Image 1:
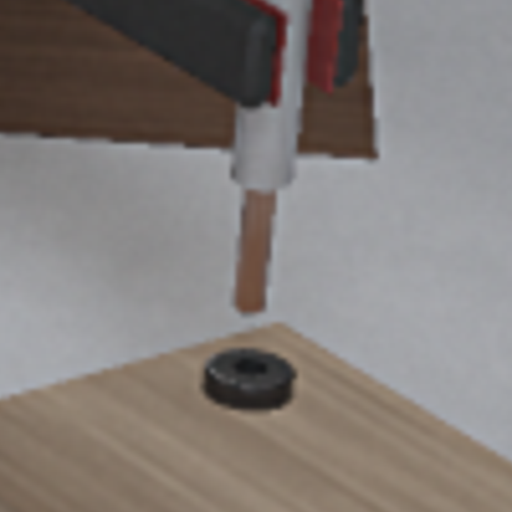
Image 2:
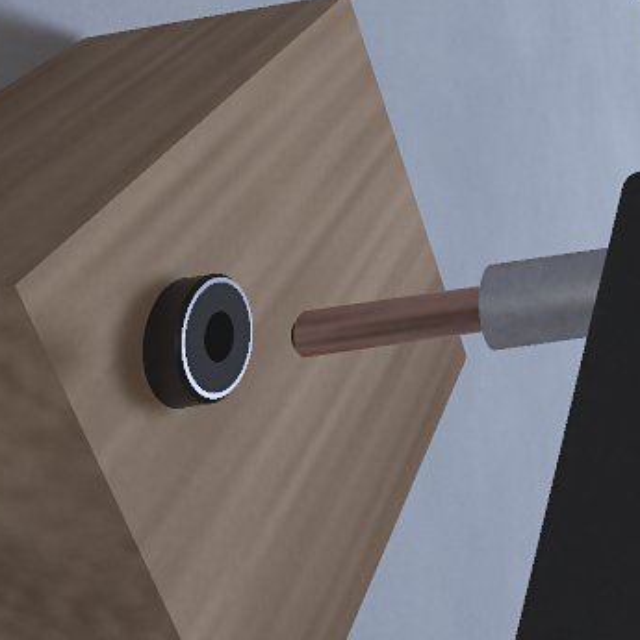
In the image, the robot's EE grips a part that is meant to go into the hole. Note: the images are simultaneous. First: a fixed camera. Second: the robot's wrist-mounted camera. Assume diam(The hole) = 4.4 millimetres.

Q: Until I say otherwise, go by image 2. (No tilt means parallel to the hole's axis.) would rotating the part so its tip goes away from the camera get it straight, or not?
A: yes
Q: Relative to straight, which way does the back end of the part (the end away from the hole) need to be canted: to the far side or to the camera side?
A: Camera side
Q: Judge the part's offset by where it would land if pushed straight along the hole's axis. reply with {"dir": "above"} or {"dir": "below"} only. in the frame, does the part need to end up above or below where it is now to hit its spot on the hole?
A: {"dir": "above"}
